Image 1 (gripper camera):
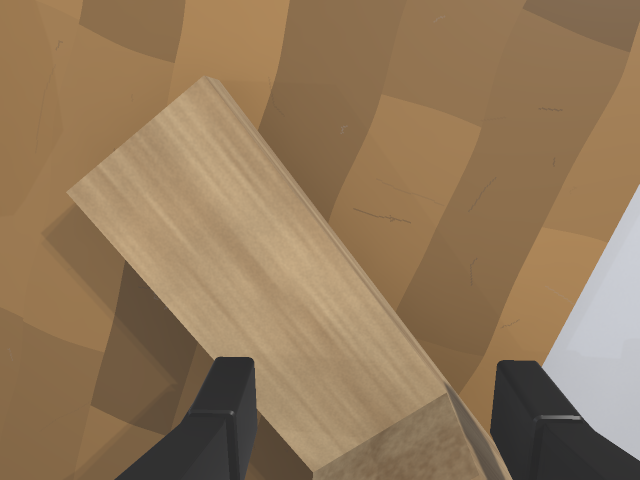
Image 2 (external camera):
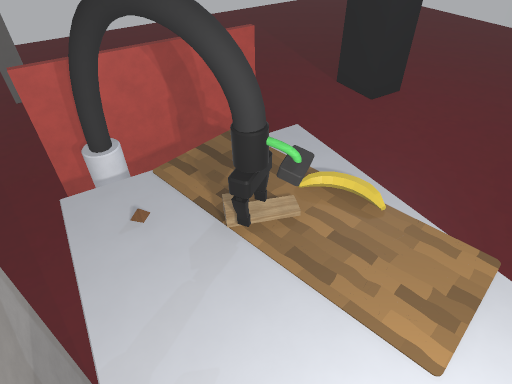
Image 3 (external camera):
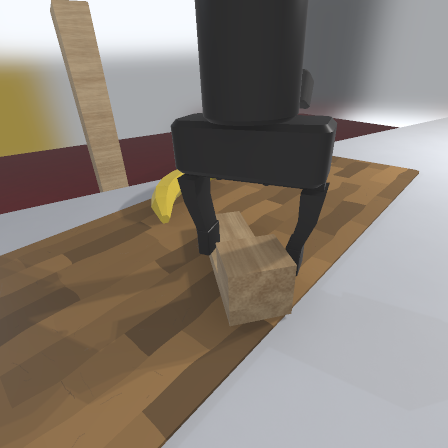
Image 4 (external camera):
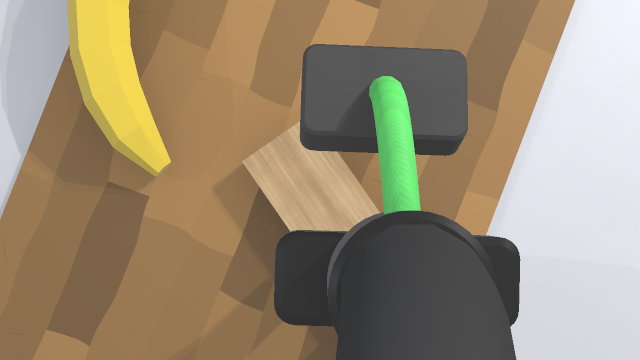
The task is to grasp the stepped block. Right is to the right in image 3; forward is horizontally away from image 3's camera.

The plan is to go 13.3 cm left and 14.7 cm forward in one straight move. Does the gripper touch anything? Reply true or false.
true
